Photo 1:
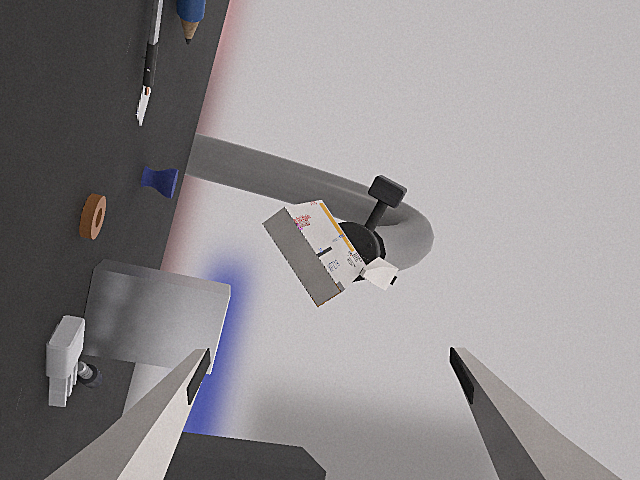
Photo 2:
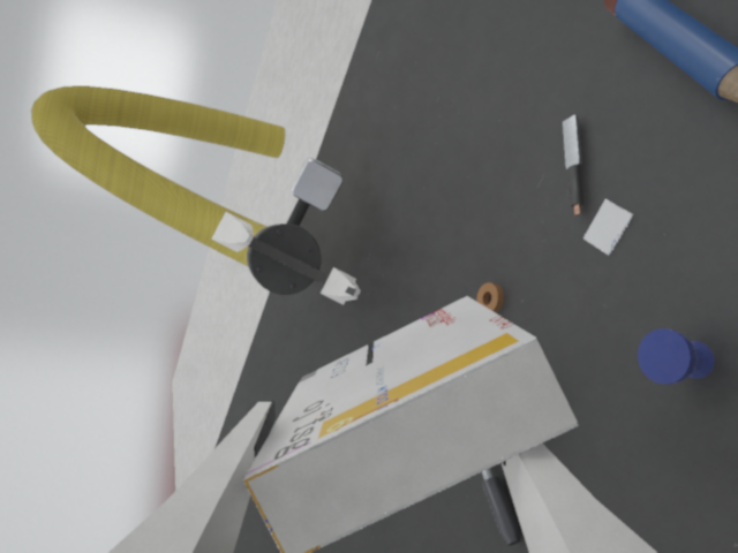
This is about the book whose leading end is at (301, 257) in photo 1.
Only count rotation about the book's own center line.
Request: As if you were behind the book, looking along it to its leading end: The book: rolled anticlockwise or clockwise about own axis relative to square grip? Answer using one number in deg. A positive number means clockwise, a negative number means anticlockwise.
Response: -25.9
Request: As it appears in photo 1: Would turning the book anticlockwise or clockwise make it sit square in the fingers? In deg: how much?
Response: Anticlockwise, 25.9 deg
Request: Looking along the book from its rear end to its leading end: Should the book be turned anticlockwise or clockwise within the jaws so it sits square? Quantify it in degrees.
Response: Clockwise, 25.9 deg
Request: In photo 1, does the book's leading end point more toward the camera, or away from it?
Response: Toward
